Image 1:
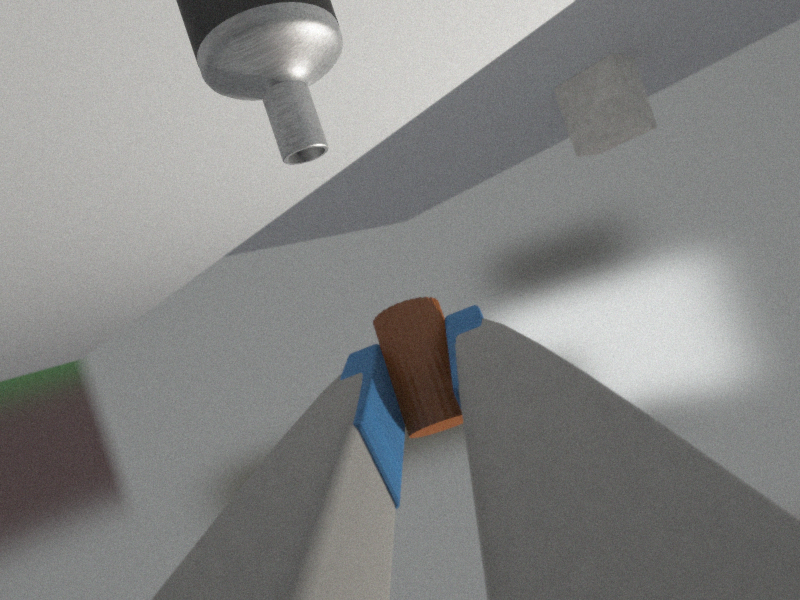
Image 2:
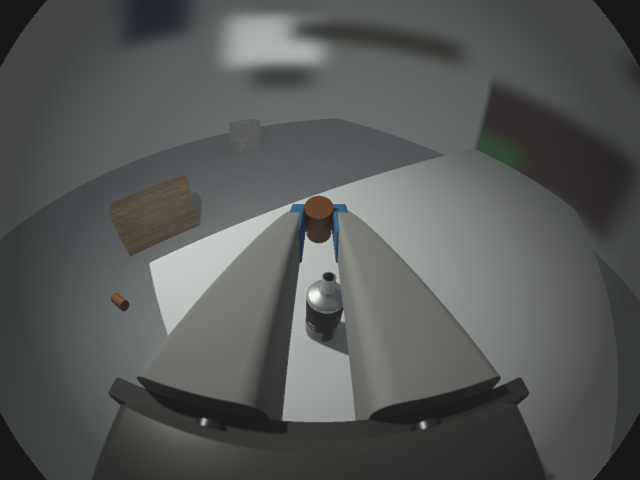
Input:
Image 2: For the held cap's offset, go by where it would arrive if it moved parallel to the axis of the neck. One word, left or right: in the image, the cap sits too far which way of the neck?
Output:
left
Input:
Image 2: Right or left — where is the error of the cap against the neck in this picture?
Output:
Left
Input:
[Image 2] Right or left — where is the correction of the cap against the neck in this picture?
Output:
Right
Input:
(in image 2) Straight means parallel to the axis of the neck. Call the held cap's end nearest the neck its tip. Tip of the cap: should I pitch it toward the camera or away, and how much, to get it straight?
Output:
Toward, 21°
